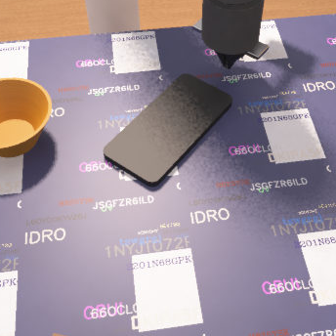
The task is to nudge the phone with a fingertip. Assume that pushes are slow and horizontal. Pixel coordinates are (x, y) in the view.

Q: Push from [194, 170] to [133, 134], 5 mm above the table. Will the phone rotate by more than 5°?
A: Yes
